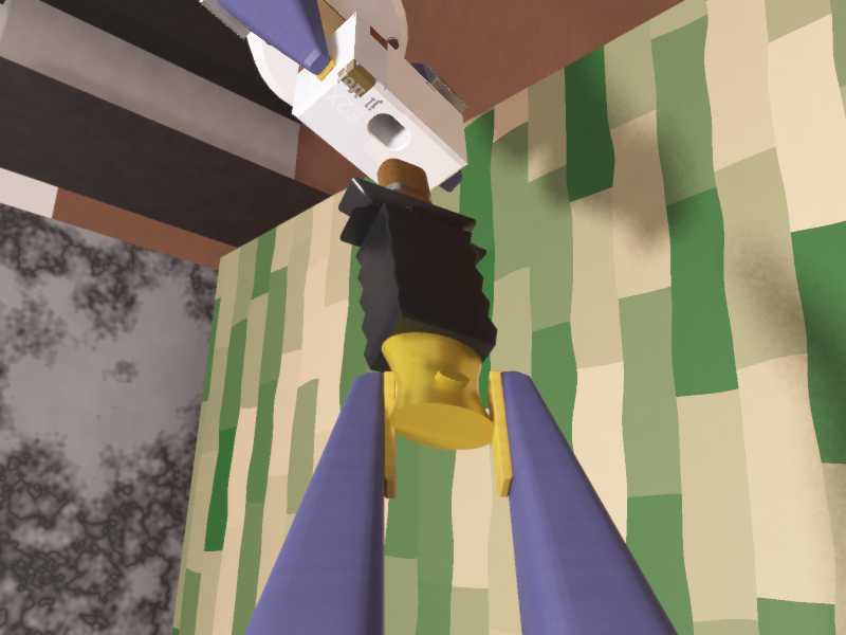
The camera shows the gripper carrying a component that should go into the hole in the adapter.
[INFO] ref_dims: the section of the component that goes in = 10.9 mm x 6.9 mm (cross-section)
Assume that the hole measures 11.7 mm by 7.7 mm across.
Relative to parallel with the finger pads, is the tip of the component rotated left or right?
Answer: left
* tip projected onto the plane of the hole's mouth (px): [400, 77]
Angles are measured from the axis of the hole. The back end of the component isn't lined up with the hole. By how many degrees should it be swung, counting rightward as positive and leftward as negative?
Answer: -4.6°
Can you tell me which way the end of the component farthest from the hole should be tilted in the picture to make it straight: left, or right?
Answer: Left
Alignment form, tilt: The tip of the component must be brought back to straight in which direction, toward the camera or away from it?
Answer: The tip must be brought back 5.6° toward the camera.
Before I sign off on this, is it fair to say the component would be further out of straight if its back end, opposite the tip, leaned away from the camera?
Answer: No
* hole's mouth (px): [389, 132]
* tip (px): [401, 174]
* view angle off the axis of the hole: 34.7°
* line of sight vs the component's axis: 32.4°
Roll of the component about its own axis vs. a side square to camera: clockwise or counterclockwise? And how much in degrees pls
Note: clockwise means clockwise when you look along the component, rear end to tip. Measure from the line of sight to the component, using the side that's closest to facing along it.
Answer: clockwise, 33.6°
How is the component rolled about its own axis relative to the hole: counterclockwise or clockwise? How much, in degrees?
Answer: counterclockwise, 21.1°
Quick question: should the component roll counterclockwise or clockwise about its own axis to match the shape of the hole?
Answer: clockwise
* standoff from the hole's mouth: 39.3 mm
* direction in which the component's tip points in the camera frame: [-0.11, -0.67, 0.73]
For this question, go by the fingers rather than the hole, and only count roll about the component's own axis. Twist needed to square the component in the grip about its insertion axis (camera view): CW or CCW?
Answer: CCW
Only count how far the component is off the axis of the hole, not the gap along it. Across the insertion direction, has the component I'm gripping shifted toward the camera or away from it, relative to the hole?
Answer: It has shifted toward the camera.
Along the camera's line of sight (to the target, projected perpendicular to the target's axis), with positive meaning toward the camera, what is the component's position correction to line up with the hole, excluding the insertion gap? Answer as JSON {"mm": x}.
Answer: {"mm": -16.3}
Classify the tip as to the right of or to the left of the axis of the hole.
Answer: right
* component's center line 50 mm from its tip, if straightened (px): [405, 352]
